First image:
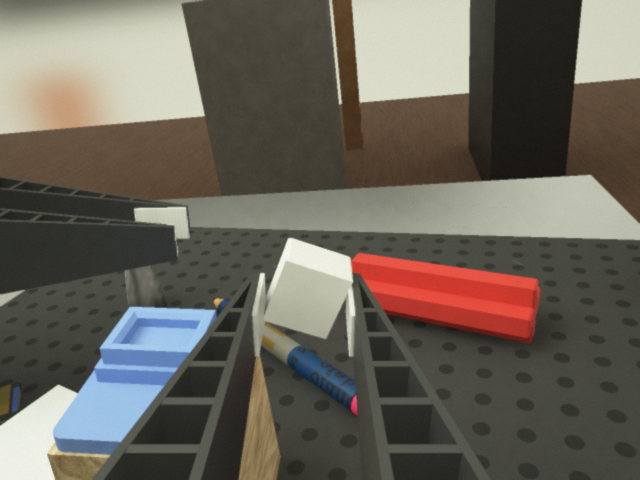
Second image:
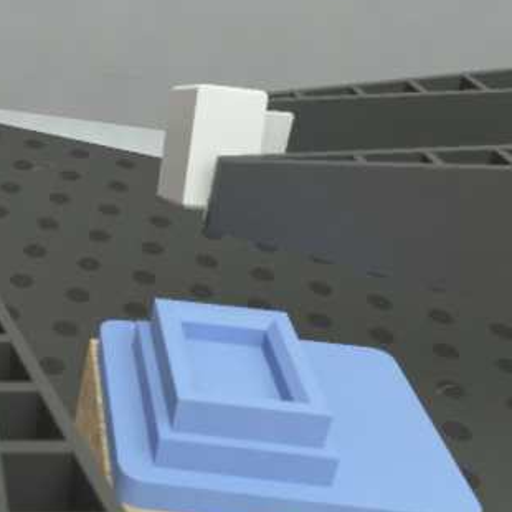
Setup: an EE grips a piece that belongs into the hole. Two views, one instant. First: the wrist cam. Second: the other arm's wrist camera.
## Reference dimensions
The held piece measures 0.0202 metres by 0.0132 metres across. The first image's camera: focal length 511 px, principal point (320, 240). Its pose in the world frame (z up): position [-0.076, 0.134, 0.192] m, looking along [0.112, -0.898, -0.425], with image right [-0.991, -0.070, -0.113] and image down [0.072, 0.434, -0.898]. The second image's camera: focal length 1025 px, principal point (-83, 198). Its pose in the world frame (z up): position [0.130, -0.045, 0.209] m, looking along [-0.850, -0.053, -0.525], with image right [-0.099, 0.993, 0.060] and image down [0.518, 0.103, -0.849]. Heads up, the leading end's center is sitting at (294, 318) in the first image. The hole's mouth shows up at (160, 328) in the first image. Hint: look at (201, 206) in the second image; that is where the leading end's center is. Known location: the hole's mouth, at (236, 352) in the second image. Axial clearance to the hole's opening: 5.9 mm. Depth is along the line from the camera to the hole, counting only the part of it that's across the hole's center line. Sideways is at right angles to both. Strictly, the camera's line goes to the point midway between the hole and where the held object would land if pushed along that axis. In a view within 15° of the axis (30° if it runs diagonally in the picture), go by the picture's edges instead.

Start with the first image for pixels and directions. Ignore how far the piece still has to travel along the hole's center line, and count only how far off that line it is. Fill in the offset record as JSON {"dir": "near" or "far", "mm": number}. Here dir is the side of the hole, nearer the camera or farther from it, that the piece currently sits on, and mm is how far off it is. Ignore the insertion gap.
{"dir": "near", "mm": 12}
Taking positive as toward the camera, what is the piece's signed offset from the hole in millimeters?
+12 mm
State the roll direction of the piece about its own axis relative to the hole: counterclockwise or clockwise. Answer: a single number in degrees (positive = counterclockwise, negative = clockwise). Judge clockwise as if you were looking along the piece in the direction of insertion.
4
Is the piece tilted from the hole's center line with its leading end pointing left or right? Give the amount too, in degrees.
19° left
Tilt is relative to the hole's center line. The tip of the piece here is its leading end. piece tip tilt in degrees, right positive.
-19
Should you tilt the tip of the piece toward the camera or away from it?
toward
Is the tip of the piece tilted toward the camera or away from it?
away
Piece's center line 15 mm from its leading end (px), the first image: (310, 280)
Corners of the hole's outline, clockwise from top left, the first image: (137, 314), (200, 316), (186, 343), (118, 340)
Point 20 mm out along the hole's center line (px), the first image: (152, 274)
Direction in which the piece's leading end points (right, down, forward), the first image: [-0.35, 0.83, 0.44]
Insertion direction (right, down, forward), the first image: [0.00, 0.90, 0.43]
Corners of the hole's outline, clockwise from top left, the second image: (181, 313), (267, 322), (297, 396), (201, 385)
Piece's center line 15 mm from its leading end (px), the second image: (211, 131)
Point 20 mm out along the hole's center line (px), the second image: (262, 244)
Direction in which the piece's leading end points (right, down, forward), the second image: [-0.11, 0.99, 0.09]
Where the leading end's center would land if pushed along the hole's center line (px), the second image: (195, 232)
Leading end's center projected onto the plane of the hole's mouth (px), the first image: (295, 334)
